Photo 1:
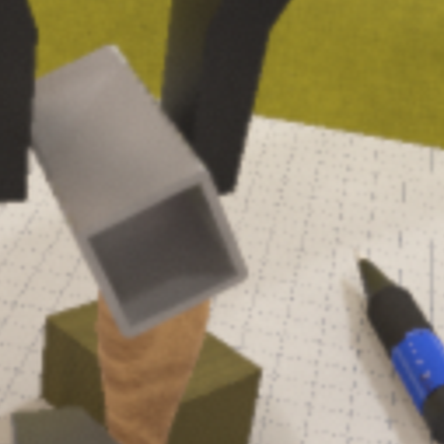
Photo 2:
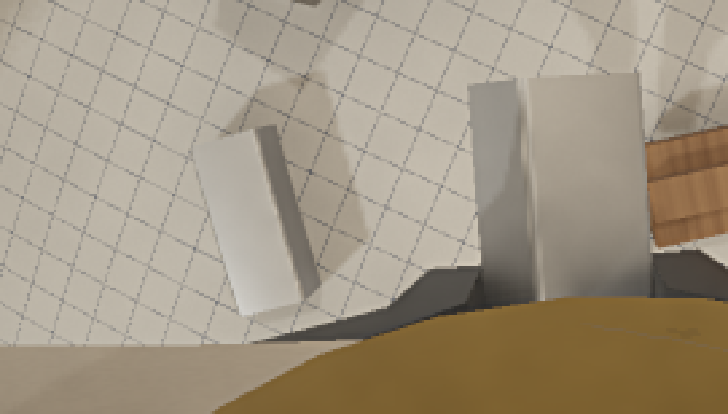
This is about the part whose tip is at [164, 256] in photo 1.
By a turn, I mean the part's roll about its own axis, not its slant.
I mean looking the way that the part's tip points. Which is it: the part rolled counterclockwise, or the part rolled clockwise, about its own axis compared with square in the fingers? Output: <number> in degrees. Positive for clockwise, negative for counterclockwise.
28
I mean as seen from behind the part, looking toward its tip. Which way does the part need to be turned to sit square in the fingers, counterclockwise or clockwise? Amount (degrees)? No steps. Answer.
28 deg counterclockwise
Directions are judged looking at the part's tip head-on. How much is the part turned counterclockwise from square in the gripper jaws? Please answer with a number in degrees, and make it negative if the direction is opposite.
28
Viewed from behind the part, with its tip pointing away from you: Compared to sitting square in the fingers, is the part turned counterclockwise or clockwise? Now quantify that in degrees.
28 deg clockwise
